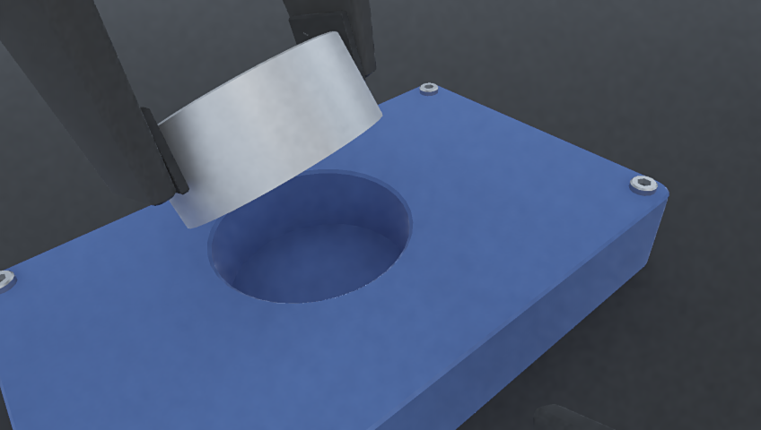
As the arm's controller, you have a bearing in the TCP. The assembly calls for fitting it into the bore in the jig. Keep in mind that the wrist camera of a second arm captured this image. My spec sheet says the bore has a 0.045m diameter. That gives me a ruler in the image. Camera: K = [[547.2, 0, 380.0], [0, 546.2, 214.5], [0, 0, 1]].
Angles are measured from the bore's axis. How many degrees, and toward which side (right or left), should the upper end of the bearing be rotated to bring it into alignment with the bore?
20° to the right
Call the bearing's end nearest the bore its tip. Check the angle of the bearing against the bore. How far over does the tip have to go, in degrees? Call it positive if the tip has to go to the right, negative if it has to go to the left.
-20°
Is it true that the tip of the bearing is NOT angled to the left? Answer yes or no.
yes
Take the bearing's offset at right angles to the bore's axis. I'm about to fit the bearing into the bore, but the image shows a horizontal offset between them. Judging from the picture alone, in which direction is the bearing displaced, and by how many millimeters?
Left, 2.6 mm.
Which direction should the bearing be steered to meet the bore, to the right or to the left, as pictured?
It should be steered to the right.
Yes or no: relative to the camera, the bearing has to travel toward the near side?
No
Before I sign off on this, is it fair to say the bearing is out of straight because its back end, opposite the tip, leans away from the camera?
Yes
